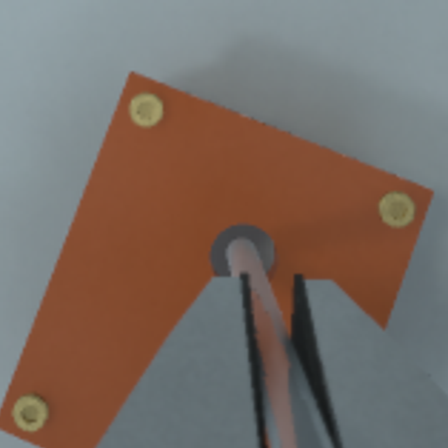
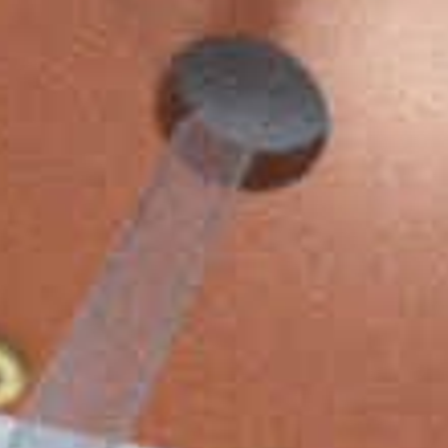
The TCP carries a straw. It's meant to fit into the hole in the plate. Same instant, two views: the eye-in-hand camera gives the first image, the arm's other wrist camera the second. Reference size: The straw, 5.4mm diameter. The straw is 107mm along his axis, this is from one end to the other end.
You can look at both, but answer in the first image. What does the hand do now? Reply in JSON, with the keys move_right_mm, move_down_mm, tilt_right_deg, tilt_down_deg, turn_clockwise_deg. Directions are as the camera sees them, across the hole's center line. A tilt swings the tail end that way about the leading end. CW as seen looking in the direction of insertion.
{"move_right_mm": 0.5, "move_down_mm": 1.5, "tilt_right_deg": 0, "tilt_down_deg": 0, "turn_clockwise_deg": 0}
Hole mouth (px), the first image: (243, 258)
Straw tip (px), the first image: (241, 253)
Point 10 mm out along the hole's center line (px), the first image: (247, 271)
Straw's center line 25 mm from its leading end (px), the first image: (252, 288)
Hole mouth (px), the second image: (240, 115)
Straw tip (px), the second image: (214, 143)
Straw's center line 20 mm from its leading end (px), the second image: (137, 300)
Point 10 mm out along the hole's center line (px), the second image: (207, 184)
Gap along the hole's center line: 2.7 mm
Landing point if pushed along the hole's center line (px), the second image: (223, 125)
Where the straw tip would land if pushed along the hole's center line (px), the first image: (240, 250)
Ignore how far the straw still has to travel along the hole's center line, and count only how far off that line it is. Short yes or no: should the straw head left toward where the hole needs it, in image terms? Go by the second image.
No
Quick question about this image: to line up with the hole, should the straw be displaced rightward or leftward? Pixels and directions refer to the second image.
It should be displaced rightward.
